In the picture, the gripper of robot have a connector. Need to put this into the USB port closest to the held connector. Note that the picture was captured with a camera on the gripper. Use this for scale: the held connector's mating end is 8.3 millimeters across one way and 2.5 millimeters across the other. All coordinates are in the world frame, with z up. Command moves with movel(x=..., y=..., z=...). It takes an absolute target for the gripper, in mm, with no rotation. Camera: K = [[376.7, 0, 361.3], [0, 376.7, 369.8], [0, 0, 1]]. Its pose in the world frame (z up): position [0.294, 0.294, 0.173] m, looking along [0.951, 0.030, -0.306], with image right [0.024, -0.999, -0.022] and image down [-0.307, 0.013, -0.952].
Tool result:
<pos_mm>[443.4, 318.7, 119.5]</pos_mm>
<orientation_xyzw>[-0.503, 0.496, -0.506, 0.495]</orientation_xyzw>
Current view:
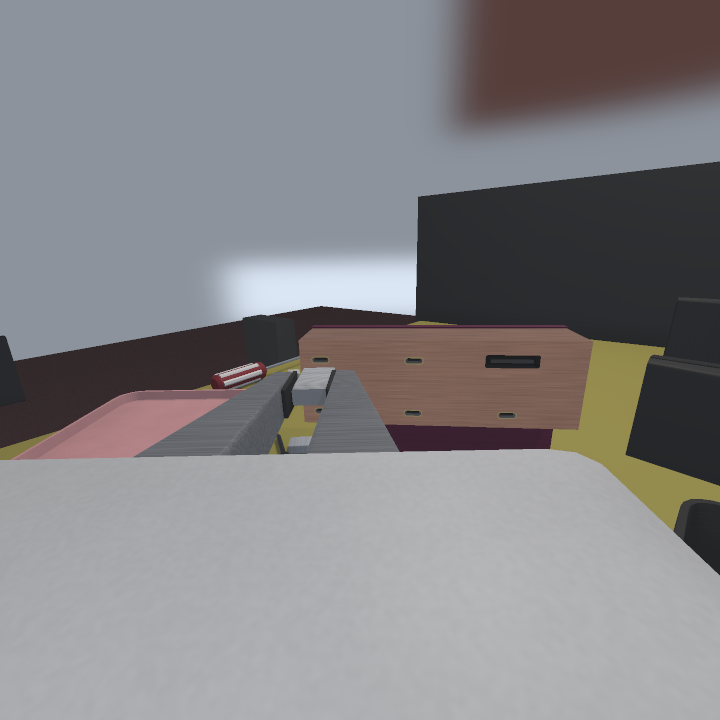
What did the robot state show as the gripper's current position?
[443.4, 318.7, 119.5]
